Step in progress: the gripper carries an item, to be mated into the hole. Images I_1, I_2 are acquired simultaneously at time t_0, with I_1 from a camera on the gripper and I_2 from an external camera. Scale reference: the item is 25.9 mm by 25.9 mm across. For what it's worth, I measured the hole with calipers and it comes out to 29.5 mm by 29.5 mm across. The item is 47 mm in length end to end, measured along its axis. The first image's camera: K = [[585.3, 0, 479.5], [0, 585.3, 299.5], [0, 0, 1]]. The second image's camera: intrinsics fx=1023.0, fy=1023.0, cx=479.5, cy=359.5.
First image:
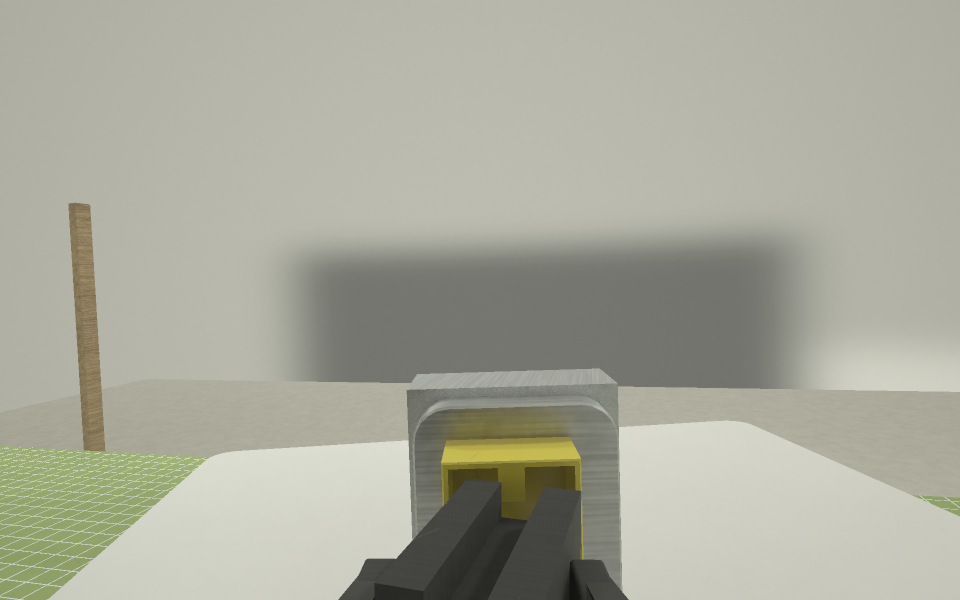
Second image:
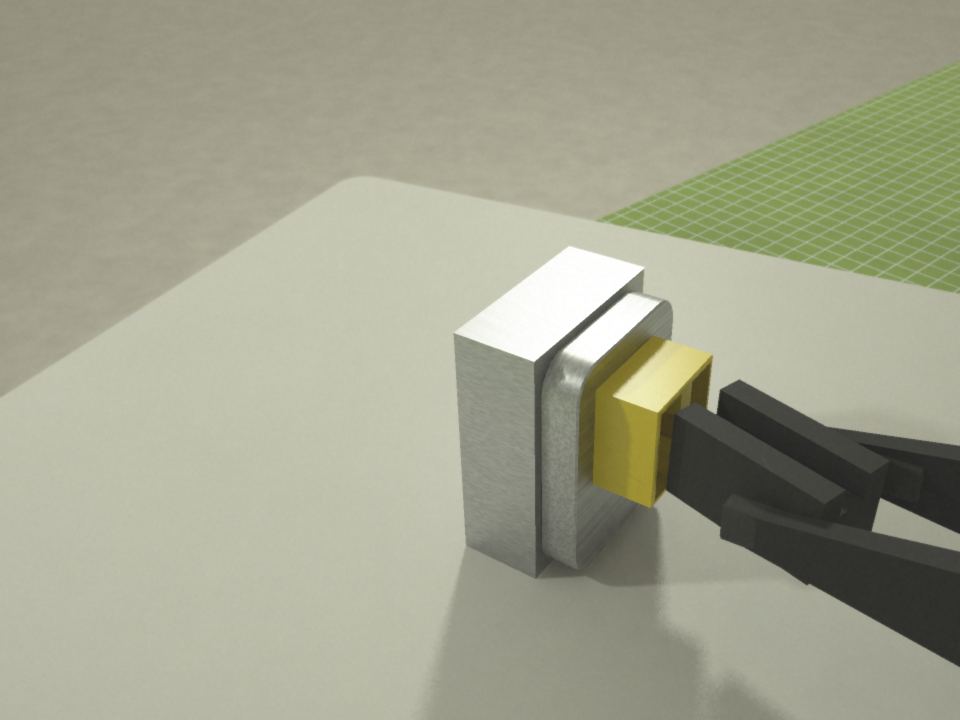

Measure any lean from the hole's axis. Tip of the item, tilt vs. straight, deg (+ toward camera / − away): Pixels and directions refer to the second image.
-13°
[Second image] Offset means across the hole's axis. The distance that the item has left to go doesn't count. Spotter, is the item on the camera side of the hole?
No
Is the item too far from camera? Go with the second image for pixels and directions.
Yes
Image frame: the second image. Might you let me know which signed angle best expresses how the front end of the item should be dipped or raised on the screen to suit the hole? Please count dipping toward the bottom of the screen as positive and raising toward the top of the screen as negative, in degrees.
+10°
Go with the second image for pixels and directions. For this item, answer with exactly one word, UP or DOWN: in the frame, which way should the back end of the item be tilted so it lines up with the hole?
UP
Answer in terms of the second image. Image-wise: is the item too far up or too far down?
Too far up
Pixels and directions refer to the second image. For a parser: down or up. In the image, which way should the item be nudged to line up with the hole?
down
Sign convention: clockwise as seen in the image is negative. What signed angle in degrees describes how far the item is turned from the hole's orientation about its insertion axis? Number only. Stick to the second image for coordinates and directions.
-2
